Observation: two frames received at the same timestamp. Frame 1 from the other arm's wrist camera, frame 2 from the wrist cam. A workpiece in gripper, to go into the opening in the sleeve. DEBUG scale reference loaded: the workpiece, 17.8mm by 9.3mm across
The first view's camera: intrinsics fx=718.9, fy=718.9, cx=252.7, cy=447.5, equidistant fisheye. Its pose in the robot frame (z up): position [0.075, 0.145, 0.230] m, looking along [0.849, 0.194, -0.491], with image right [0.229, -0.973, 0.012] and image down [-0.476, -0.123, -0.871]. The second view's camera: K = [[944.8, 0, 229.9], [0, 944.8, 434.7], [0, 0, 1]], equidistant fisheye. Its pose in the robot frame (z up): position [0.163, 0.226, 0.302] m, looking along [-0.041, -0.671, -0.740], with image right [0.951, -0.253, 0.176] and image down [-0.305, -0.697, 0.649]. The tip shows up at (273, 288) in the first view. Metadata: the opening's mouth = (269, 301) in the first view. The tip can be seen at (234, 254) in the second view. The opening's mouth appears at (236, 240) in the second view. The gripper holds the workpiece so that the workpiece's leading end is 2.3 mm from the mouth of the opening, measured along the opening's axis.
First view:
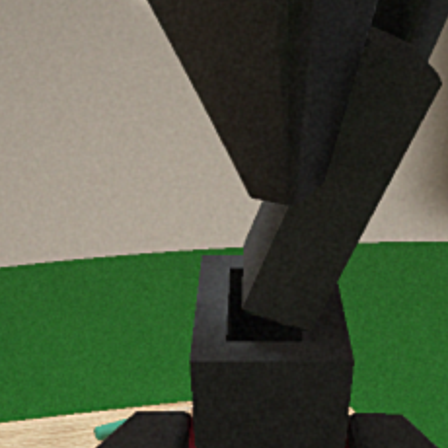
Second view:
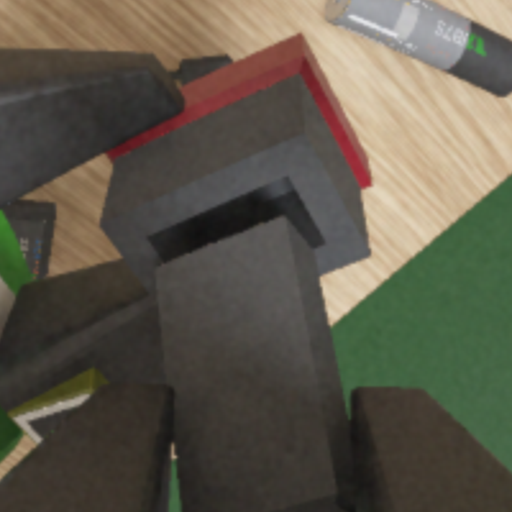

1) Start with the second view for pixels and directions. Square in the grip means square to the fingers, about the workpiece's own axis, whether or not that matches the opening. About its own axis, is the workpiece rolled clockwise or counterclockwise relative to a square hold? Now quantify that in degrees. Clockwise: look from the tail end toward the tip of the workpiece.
26° counterclockwise
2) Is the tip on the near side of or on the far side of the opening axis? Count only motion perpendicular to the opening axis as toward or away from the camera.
far side
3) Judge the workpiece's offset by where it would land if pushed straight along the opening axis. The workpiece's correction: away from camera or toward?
Toward the camera.
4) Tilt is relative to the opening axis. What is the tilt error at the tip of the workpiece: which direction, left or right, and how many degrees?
Left, 9°
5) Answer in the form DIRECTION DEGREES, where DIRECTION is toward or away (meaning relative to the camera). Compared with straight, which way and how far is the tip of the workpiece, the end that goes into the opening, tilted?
toward 19
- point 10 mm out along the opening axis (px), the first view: (270, 235)
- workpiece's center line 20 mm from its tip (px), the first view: (334, 159)
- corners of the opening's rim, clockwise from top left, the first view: (229, 267), (305, 267), (316, 341), (226, 341)
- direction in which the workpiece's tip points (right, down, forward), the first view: [-0.36, 0.68, 0.64]
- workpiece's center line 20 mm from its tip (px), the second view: (256, 397)
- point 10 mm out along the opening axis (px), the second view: (234, 288)
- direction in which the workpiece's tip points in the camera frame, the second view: [-0.13, -0.91, 0.40]
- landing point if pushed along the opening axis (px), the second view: (234, 244)
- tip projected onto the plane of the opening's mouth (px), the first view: (273, 303)
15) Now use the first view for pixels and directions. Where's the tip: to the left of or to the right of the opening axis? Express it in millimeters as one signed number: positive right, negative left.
0.5
